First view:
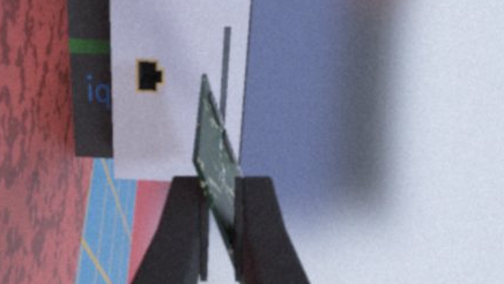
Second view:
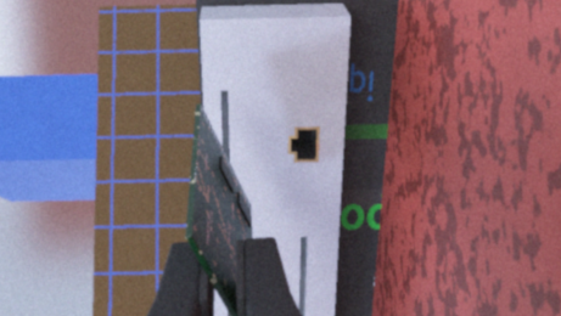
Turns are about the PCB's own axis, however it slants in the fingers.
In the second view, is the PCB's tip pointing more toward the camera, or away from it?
away
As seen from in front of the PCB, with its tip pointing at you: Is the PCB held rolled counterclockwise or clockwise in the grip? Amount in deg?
clockwise, 19°
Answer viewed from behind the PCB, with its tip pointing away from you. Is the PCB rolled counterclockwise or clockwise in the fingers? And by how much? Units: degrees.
counterclockwise, 19°
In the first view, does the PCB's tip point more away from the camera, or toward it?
away
